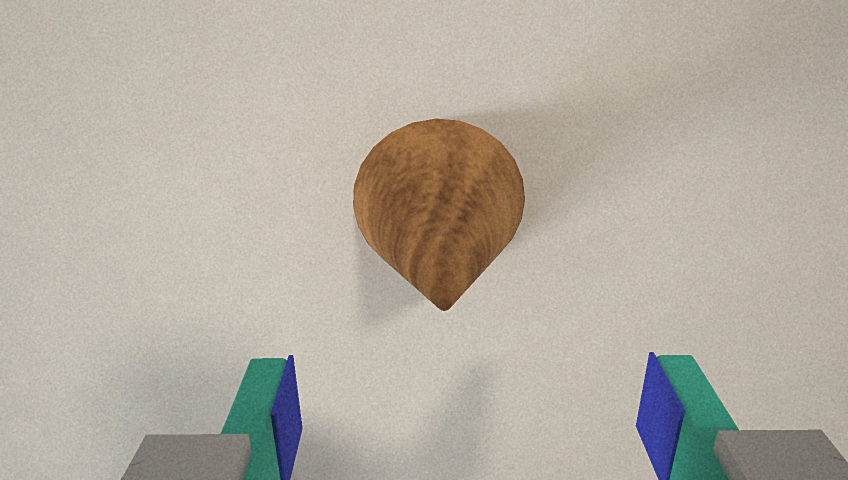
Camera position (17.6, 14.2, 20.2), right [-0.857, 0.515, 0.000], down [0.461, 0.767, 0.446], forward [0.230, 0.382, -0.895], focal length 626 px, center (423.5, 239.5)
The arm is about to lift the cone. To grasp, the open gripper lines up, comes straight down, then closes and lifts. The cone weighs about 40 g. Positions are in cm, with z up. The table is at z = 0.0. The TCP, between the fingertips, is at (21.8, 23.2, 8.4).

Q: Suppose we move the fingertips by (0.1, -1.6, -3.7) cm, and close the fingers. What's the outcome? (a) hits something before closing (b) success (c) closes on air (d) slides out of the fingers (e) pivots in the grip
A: b

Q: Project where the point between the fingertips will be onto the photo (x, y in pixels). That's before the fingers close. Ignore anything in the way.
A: (429, 267)

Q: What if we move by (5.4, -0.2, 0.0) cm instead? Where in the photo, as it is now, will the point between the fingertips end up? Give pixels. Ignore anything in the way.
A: (282, 470)

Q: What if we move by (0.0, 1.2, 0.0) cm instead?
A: (494, 425)
